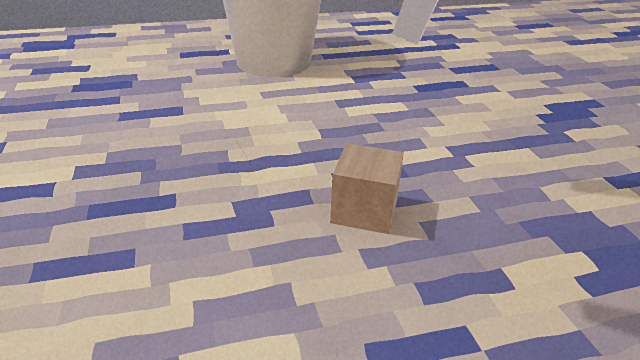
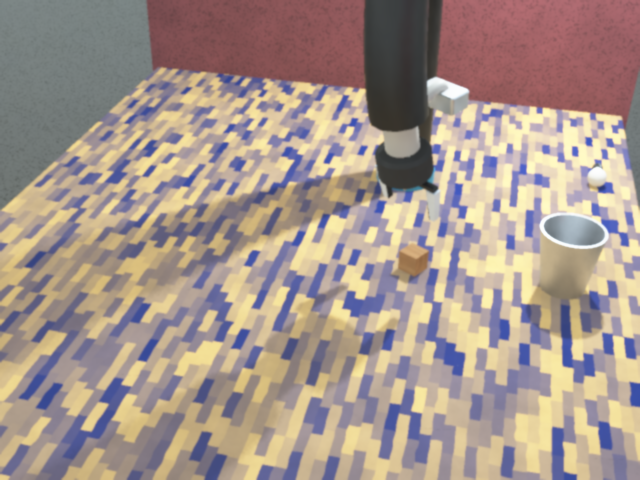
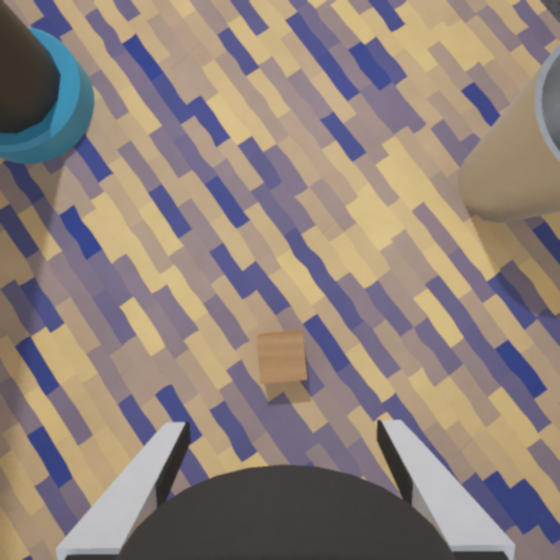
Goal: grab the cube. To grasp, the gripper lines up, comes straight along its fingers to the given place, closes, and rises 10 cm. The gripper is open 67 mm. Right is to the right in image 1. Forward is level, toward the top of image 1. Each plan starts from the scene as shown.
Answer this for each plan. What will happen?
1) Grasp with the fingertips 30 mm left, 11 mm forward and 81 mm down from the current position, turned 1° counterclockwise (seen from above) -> It's held firmly, and lifts cleanly.
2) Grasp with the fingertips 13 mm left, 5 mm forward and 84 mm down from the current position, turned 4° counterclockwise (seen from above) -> It's held firmly, and lifts cleanly.
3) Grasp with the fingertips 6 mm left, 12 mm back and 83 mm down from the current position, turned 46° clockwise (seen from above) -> It slips out as the fingers close.
